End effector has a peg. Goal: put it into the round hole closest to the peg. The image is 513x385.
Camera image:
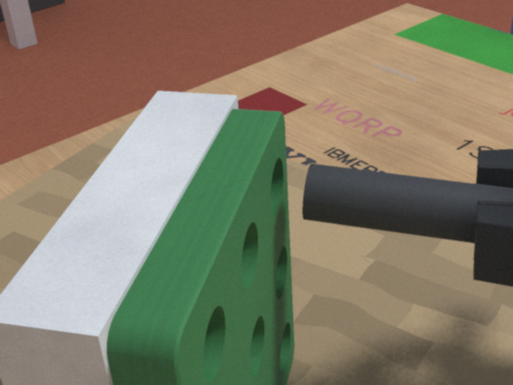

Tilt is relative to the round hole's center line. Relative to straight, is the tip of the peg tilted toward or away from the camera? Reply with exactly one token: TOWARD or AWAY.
TOWARD

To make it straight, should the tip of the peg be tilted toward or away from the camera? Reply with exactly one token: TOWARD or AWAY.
AWAY

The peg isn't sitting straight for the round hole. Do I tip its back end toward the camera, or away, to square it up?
Toward

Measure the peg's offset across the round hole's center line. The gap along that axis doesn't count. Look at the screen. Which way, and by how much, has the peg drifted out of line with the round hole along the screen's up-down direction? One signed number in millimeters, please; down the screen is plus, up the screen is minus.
+1 mm

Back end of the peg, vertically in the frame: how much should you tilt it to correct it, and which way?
2.7°, up

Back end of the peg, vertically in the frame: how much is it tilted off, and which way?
2.7°, down

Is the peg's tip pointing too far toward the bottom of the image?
No

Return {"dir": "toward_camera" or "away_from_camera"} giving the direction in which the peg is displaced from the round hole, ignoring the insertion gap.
{"dir": "away_from_camera"}

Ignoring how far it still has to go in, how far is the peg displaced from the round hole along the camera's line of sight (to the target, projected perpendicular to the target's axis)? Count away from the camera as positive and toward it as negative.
+4 mm
